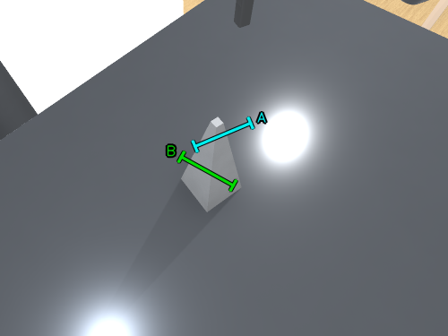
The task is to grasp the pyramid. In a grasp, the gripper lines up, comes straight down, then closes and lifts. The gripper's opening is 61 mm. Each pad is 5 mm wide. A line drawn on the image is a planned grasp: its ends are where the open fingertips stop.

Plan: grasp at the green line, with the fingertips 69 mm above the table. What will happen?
It slips out as the fingers close.
